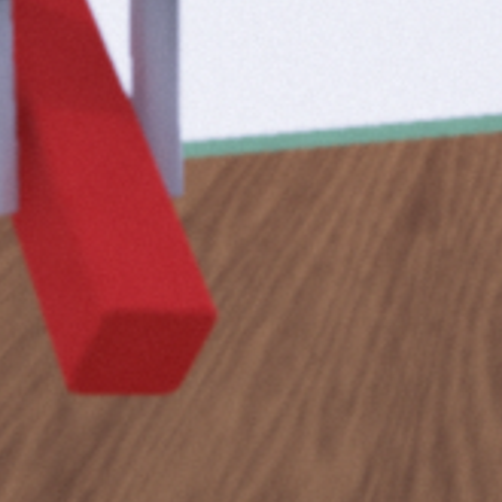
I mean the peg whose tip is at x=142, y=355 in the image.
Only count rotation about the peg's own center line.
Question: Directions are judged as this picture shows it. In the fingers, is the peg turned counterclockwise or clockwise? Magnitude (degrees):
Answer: Clockwise, 9°
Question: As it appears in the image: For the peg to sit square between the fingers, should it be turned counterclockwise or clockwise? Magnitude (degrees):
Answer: Counterclockwise, 9°
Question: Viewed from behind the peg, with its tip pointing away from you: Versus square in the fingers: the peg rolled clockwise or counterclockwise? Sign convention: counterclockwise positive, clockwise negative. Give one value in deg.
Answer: +9
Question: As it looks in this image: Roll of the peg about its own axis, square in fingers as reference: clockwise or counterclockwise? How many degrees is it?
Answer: Clockwise, 9°
